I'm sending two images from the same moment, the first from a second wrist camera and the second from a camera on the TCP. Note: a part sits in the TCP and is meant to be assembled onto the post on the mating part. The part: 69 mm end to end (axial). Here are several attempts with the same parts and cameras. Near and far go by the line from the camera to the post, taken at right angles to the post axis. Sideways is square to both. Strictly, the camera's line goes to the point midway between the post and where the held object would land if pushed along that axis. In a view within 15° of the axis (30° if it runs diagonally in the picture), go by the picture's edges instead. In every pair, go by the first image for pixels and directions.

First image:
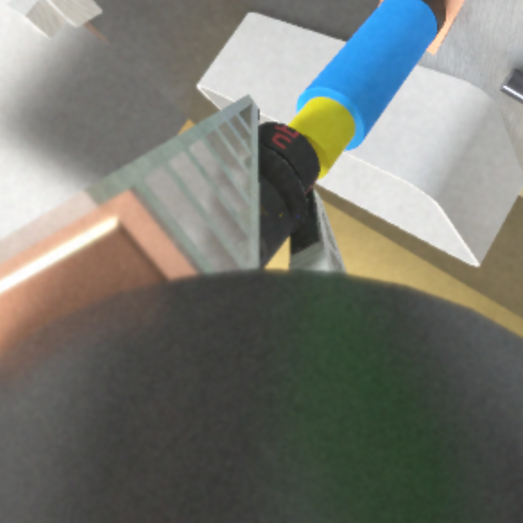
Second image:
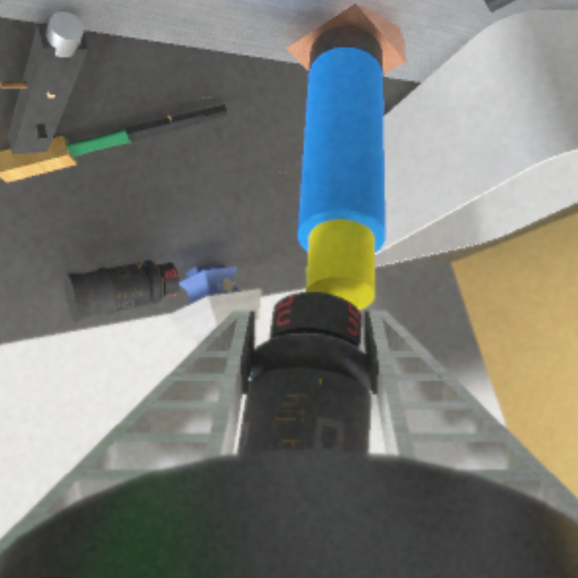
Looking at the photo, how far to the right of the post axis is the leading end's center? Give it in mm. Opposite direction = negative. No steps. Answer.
-4

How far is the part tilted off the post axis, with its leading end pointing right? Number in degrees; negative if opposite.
2.3

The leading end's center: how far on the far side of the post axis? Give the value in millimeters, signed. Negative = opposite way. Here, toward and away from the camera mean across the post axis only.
-5

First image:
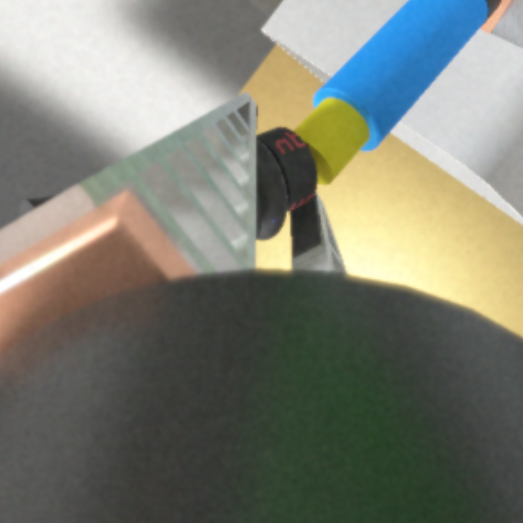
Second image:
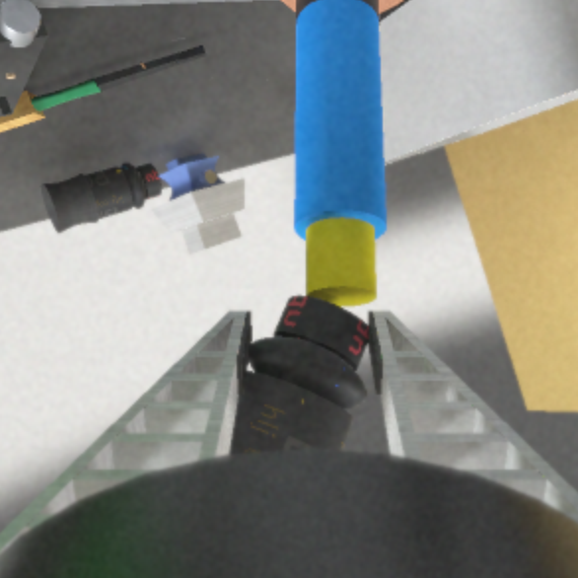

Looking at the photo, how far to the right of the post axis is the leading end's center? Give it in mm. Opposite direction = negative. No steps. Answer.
-3

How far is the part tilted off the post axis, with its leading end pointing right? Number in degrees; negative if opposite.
18.9

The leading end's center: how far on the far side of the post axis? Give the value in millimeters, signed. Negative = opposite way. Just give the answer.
-1

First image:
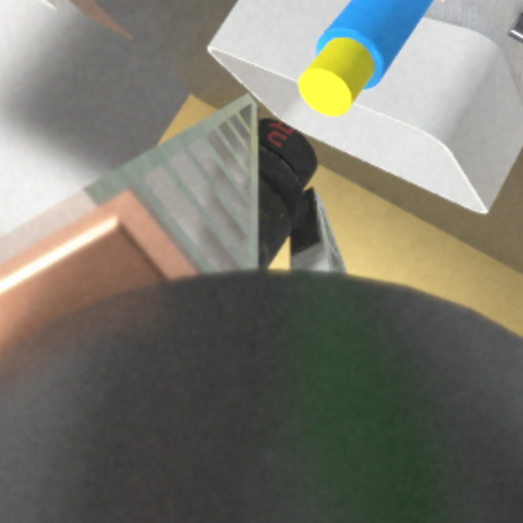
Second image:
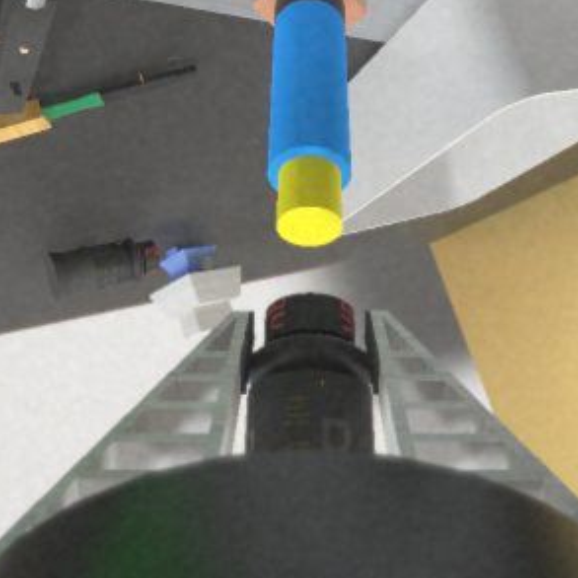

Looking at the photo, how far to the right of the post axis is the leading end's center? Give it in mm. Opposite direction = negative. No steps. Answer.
0

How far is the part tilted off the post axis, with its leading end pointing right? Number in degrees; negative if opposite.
0.0

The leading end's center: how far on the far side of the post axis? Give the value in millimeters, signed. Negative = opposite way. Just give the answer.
0
